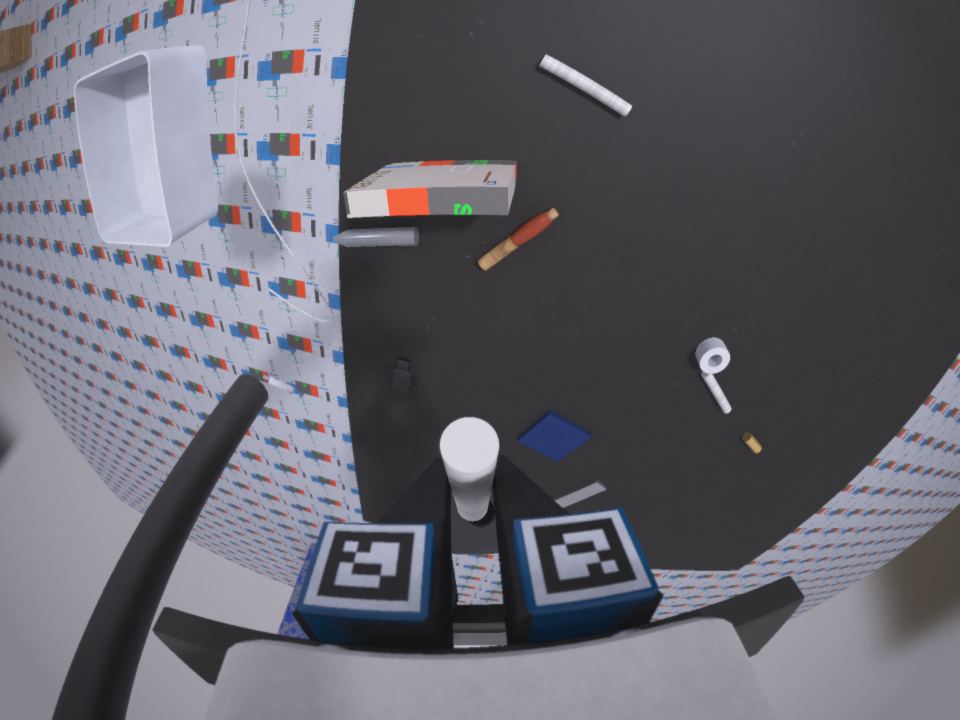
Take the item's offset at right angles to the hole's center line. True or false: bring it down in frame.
False
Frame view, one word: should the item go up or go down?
up
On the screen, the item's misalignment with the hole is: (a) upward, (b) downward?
(b) downward
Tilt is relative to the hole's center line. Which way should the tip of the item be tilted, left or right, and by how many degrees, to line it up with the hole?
Right, 6.2 degrees
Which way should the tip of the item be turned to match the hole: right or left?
Right
